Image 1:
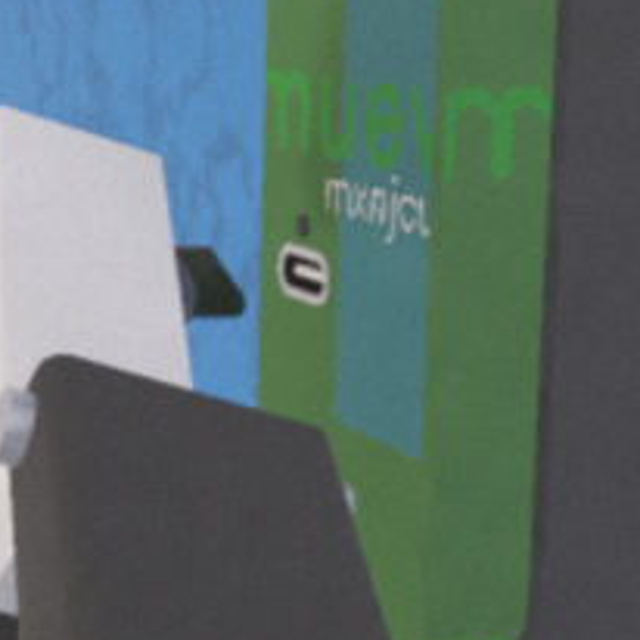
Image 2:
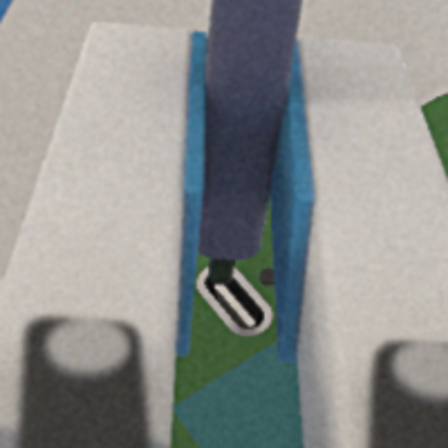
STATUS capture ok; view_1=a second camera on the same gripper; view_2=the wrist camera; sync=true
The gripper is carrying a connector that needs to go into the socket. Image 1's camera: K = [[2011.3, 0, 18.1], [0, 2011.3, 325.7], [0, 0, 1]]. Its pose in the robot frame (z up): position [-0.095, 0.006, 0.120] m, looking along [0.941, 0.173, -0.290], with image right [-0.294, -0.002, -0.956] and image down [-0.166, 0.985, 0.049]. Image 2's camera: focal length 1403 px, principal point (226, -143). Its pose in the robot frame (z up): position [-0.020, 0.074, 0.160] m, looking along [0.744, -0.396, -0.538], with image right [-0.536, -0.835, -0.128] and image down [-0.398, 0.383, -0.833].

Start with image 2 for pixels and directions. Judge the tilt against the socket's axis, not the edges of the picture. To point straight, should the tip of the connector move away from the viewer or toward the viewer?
toward

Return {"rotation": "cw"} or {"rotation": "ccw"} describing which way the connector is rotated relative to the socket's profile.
{"rotation": "cw"}

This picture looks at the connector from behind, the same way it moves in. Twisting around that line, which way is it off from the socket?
Clockwise.
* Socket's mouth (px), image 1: (303, 274)
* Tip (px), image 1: (223, 281)
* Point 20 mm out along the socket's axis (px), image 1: (94, 283)
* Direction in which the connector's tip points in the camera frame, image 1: [0.84, -0.03, 0.54]
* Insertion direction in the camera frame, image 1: [0.96, -0.05, 0.29]
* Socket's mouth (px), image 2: (234, 299)
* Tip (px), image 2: (221, 249)
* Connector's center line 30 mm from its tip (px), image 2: (246, 67)
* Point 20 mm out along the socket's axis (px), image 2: (208, 161)
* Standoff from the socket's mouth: 7.8 mm
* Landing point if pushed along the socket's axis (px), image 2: (231, 300)
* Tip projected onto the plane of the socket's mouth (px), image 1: (303, 277)

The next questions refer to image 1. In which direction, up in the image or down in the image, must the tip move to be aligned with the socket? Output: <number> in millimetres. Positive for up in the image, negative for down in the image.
0.3
